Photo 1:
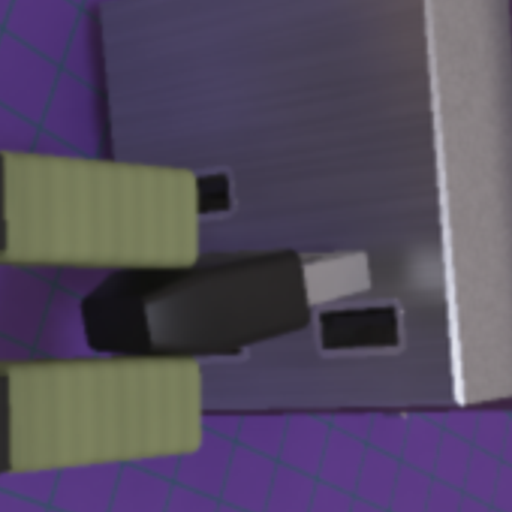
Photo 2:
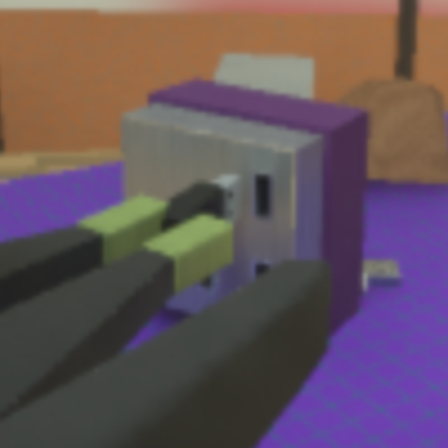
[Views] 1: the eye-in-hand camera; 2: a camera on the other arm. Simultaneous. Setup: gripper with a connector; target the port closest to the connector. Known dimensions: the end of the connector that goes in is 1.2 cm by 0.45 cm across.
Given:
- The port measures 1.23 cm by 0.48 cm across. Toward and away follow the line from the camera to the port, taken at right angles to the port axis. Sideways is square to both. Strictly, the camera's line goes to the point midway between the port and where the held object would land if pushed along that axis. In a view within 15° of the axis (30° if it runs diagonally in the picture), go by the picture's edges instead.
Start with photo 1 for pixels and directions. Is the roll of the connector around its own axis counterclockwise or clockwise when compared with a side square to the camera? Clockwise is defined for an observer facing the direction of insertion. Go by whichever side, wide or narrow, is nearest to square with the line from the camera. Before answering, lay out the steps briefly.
Across its tip, its midline runs from (327, 252) to (332, 290)
Square to the camera, that would run from (325, 252) to (335, 289)
So it's rolled about 9° clockwise
So: Clockwise
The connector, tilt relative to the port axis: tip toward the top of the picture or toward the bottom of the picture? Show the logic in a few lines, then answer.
Tip at (330, 271)
30 mm back along its center line: (129, 321)
If it were straight, that would be at (120, 280)
The difference has a component of 41.6 px toward the bottom of the picture
At about 10.11 px/mm, that's 41.6 / 10.11 = 4.1 mm
Its tail end leans asin(4.1 / 30) = 8° that way, so its tip points toward the top of the picture
So: Up
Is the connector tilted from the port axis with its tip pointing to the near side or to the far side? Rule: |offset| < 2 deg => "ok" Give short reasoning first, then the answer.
If it were straight, the connector would be seen about 43° from end-on
It's seen about 43° from end-on
Its tail end leans 43 - 43 = 0°
So: ok
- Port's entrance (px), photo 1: (358, 328)
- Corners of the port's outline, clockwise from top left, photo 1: (319, 311), (396, 305), (399, 346), (322, 350)
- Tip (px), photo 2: (232, 195)
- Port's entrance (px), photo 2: (262, 195)
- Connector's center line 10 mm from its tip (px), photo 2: (214, 207)
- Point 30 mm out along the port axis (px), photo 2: (195, 233)
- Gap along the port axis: 3.9 mm
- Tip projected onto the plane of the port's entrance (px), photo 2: (240, 191)
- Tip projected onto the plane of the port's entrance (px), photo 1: (352, 270)
